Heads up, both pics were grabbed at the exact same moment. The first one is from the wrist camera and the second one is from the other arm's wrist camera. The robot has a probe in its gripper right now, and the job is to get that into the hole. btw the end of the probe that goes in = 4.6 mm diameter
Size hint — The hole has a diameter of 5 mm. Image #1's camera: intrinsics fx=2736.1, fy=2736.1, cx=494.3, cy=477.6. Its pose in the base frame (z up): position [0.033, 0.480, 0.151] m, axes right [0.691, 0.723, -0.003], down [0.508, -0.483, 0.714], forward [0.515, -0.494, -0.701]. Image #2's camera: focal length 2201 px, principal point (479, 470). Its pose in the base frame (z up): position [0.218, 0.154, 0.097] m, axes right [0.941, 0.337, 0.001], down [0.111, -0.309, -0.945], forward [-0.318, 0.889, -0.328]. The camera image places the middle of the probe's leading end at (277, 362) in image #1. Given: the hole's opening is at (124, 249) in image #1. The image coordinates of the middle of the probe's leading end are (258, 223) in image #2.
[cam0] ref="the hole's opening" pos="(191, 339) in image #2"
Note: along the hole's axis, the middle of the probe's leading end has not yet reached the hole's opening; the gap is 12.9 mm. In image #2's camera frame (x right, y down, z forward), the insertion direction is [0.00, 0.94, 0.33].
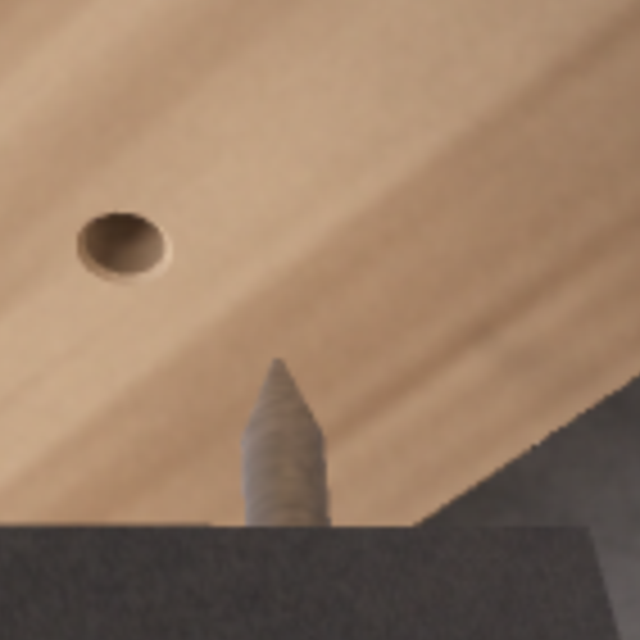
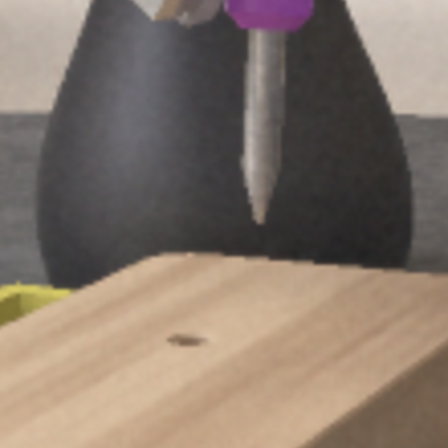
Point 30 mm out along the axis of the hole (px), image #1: (70, 615)
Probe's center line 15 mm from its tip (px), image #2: (264, 102)
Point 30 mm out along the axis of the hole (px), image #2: (181, 95)
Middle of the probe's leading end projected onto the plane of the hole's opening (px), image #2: (262, 324)
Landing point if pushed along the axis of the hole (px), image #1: (290, 216)
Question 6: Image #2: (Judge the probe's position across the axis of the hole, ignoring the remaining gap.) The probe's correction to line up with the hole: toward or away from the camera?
Toward
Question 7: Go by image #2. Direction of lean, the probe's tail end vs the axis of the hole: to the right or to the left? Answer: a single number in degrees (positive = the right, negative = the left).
5
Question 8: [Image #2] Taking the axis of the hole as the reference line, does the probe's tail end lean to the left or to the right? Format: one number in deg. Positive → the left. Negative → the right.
-5
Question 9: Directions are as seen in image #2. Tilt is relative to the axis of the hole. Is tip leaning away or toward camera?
toward
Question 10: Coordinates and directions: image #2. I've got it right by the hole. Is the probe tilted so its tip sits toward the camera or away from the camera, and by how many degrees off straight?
Tip toward the camera, 5°
